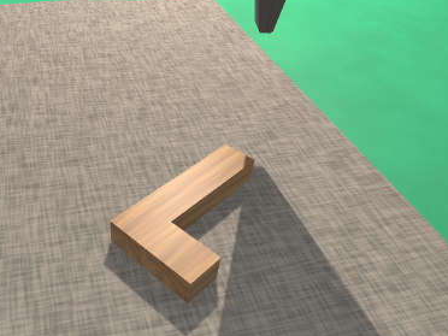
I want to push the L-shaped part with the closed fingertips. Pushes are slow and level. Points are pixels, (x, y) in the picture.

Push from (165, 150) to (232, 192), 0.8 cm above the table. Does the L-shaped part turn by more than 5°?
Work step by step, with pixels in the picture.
In the picture, it goes mostly right.
The center of mass is at (185, 212).
The push's line passes above the center of mass.
Pushing right, above the center of mass, turns it clockwise.
Answer: Yes
